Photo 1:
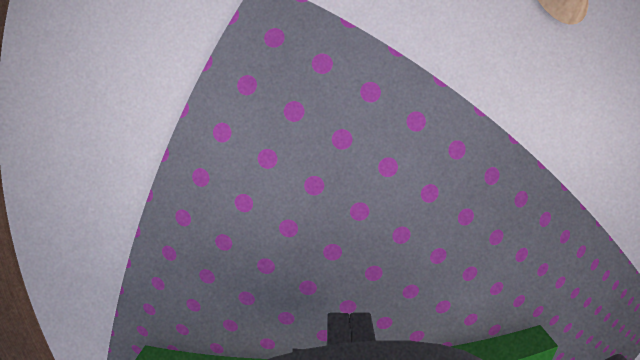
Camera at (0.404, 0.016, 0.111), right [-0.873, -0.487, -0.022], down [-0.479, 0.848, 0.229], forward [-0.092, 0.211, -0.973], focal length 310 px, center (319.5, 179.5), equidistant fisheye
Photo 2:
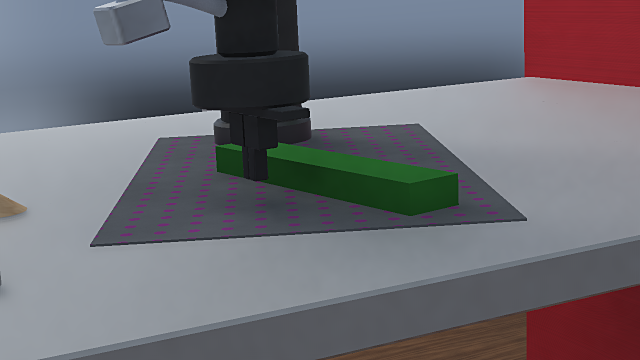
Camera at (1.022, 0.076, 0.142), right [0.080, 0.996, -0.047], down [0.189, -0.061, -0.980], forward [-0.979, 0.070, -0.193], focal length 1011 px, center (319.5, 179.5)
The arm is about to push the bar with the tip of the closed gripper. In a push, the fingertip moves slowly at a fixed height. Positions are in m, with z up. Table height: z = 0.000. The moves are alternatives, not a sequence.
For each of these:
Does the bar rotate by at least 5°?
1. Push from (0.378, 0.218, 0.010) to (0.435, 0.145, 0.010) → Yes
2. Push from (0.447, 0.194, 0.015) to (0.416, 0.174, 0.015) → No
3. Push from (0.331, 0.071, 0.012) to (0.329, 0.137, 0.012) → No
